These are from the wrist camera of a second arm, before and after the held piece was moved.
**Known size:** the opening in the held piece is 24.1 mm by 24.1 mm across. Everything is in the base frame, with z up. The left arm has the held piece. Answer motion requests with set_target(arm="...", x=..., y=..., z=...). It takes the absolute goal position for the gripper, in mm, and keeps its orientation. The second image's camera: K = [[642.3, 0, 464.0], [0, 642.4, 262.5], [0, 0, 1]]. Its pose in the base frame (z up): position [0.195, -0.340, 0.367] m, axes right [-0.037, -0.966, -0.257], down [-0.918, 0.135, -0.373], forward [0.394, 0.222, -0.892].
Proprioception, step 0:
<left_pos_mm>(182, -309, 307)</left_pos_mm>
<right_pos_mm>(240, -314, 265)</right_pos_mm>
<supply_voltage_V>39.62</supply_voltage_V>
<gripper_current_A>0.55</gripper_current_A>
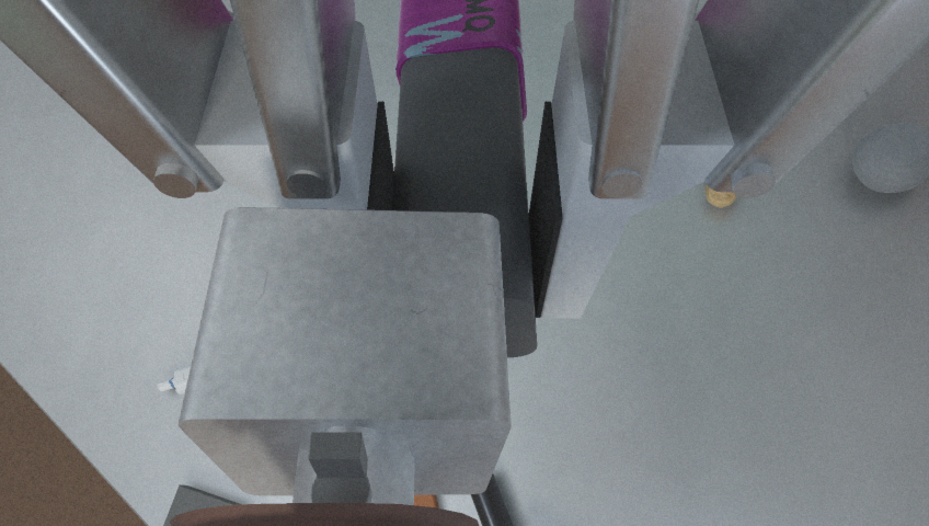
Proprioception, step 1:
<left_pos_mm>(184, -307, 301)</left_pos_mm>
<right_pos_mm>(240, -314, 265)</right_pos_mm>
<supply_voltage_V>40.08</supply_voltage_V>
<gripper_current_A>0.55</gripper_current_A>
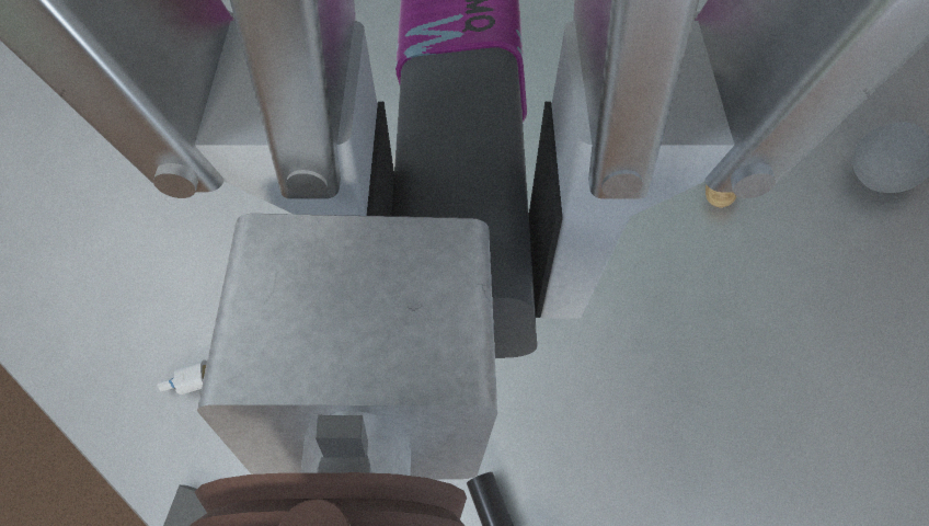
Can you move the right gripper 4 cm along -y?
set_target(arm="right", x=240, y=-354, z=265)
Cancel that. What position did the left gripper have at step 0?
(182, -309, 307)
